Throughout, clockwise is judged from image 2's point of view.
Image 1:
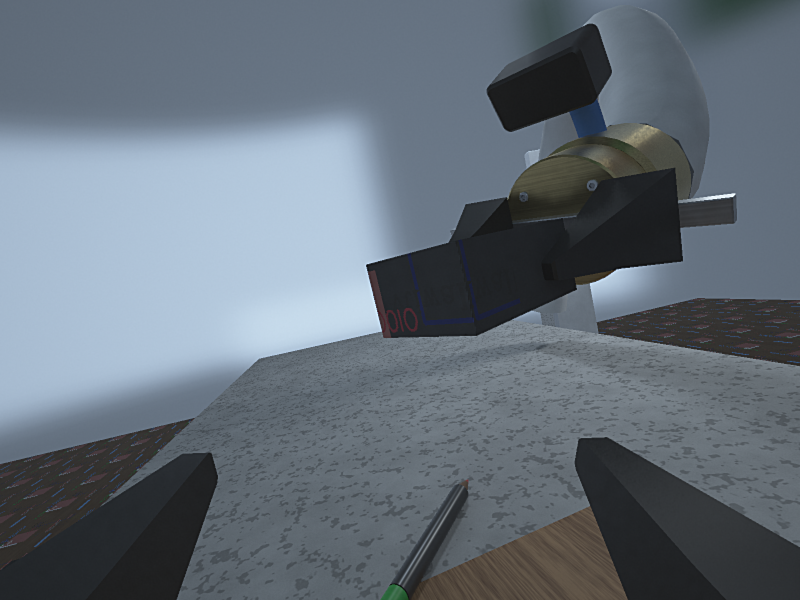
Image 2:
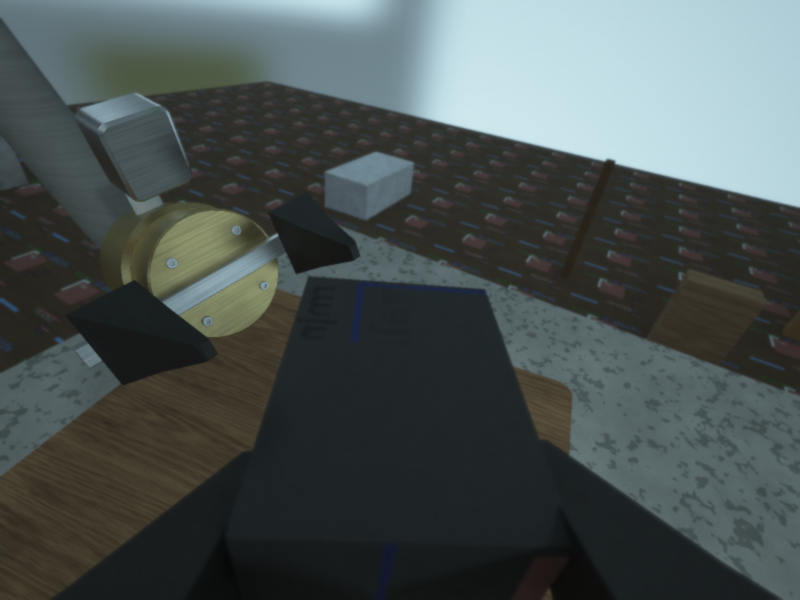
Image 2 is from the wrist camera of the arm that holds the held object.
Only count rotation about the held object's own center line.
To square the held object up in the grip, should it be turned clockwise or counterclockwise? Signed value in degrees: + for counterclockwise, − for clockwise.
7
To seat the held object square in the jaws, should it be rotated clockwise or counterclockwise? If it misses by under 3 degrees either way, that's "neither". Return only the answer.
counterclockwise
